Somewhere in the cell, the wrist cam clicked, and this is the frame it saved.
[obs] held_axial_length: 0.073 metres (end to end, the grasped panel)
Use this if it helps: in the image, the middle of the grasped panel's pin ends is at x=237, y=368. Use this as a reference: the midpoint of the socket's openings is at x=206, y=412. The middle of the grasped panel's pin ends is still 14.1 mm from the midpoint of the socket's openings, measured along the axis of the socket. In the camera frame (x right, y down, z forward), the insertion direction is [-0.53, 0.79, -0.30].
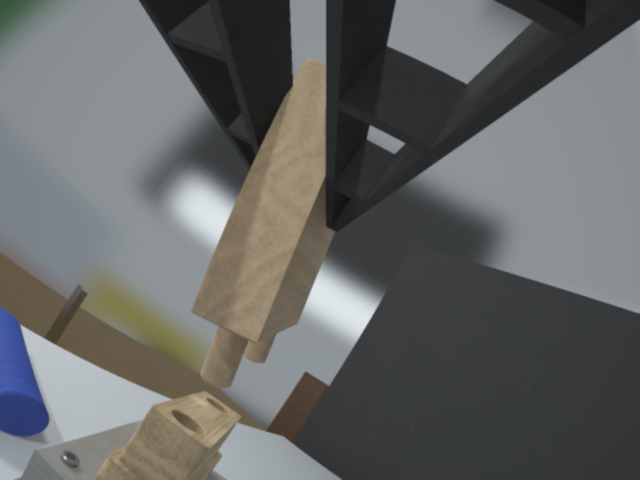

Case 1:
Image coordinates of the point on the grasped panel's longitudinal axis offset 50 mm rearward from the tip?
x=309, y=190
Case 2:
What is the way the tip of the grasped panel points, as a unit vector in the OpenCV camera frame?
[-0.38, 0.92, -0.10]
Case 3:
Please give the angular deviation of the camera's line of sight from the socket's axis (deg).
76°
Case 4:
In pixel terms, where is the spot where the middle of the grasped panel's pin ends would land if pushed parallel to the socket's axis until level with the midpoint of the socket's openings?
x=208, y=411
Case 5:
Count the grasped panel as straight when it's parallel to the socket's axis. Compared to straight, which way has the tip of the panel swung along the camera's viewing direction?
Away from the camera
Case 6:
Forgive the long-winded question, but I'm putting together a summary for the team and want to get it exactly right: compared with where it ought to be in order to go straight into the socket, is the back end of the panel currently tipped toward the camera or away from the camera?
Toward
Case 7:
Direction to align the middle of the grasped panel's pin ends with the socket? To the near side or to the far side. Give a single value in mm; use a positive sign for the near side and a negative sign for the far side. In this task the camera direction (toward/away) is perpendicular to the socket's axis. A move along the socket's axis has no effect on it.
2.7
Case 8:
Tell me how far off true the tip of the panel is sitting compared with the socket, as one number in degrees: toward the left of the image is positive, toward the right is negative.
-12°
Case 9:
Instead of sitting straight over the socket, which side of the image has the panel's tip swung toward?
Right
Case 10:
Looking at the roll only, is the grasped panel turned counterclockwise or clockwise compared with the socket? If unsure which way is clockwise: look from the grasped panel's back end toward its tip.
Clockwise
